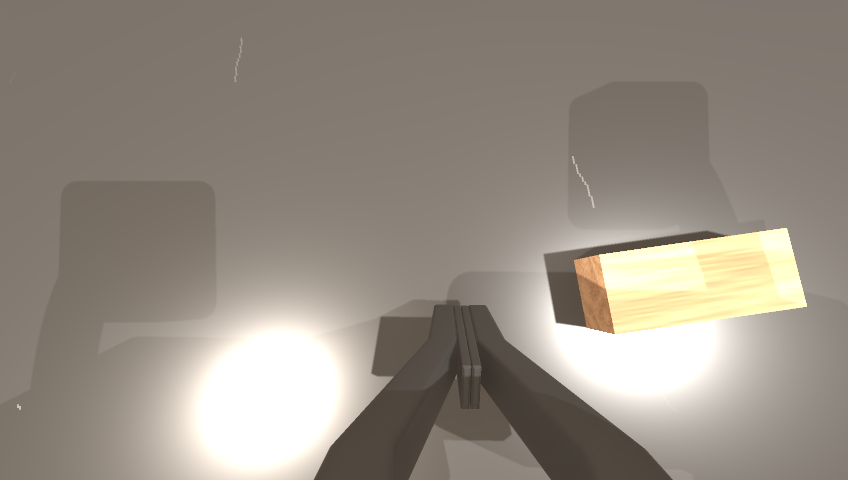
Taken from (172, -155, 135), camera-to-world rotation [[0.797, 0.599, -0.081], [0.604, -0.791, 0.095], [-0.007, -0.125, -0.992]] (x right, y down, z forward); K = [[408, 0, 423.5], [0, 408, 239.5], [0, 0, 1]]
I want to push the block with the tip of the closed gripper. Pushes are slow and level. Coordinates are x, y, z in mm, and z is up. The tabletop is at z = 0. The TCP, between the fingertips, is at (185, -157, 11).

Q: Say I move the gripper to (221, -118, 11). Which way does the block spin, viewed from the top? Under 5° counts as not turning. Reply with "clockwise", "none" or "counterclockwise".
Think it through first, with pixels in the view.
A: The push goes from (460, 321) to (633, 289).
In the view, it goes mostly right.
The center of mass is at (680, 281).
The push's line passes through the center of mass.
Pushing right, through the center of mass, slides it with almost no turn.
Answer: none
